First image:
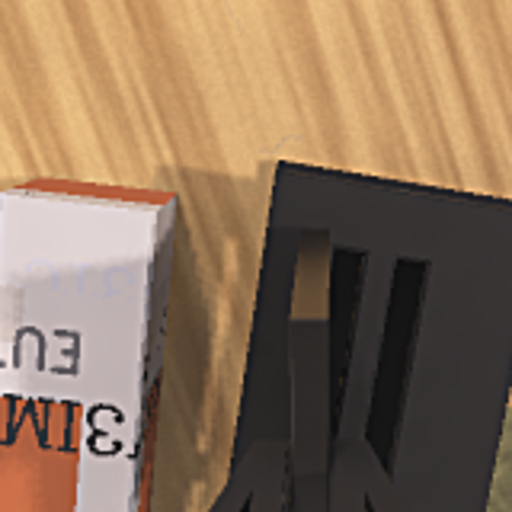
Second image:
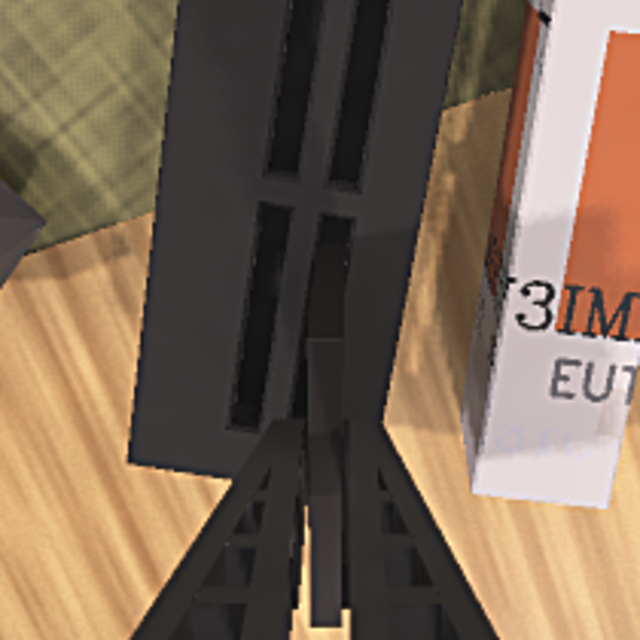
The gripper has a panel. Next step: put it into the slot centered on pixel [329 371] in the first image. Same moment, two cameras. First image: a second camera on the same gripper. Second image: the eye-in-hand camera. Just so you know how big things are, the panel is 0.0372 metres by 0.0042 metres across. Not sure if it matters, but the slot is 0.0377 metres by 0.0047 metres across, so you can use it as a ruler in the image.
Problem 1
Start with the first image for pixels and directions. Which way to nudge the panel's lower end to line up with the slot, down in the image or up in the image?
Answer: down
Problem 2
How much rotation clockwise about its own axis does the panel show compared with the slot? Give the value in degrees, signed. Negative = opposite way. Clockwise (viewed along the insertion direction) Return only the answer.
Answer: -9
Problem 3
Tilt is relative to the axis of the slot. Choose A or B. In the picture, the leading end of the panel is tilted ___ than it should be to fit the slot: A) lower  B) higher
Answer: B
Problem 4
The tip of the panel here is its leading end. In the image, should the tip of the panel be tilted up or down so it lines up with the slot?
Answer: down
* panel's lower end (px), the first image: (315, 350)
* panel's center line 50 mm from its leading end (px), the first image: (310, 456)
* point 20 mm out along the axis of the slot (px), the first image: (331, 400)
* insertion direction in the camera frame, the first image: [-0.03, -0.26, 0.96]
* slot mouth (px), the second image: (319, 331)
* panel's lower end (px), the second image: (331, 358)
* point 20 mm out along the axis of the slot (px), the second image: (313, 374)
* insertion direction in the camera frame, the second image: [0.01, -0.39, 0.92]
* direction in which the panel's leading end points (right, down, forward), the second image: [-0.01, -0.33, 0.95]
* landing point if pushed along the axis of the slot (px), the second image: (331, 354)
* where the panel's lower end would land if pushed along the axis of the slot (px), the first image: (315, 347)
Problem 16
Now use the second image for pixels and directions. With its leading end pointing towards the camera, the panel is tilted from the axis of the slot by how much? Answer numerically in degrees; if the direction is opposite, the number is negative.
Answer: -4
